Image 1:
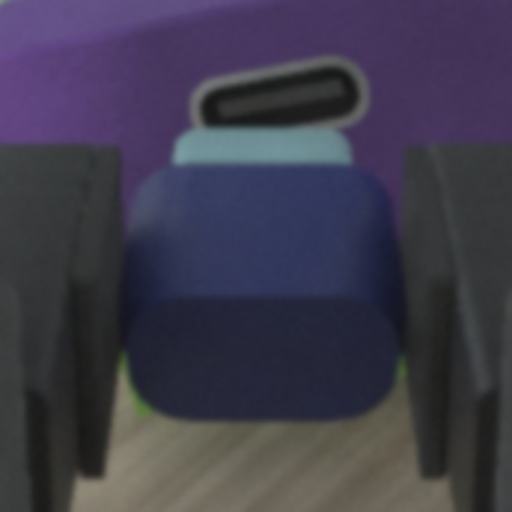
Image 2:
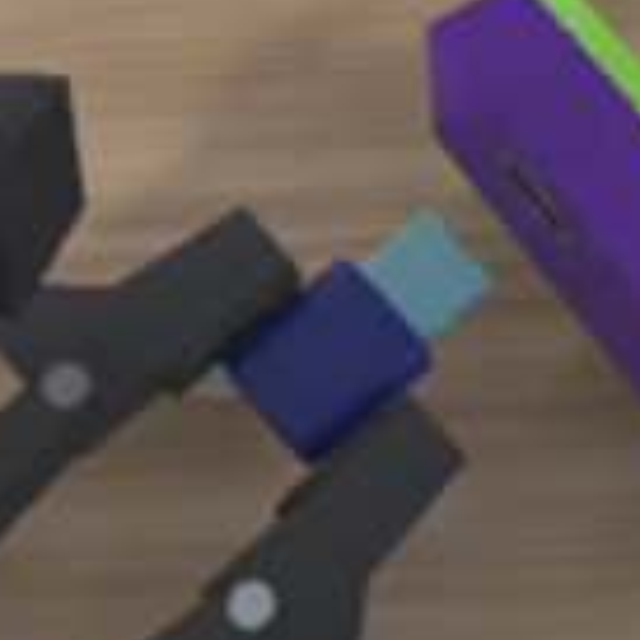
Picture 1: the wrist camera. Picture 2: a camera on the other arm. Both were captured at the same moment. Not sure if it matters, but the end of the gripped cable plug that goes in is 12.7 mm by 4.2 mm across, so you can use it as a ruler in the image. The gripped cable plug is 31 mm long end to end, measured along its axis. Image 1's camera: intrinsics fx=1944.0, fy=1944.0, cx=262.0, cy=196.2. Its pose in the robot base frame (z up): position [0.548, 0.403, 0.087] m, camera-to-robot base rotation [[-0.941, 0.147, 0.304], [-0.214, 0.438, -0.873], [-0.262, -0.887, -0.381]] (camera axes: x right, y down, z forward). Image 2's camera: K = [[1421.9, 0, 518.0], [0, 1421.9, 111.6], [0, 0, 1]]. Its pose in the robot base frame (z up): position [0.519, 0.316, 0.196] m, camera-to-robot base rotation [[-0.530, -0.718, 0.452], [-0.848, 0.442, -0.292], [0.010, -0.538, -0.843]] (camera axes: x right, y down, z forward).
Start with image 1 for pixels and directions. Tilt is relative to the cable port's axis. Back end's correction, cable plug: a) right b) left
b

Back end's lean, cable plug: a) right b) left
a

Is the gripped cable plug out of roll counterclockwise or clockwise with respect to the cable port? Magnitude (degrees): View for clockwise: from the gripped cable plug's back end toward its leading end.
Clockwise, 15.2°

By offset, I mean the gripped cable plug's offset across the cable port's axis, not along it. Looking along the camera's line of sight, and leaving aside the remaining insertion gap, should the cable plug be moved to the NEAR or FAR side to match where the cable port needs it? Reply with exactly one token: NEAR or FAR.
FAR

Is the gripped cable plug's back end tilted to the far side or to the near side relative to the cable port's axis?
Near side

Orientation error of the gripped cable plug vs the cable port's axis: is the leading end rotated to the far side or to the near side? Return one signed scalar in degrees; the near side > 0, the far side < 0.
-4.8
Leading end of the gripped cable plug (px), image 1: (262, 154)
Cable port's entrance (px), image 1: (279, 102)
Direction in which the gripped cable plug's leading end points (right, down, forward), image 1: [0.00, -0.40, 0.91]
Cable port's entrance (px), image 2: (534, 197)
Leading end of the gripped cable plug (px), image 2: (457, 249)
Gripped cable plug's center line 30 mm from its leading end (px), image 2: (271, 410)
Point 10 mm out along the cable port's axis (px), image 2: (470, 236)
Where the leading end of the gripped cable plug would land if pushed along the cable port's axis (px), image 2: (539, 198)
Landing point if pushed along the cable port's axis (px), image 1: (288, 88)
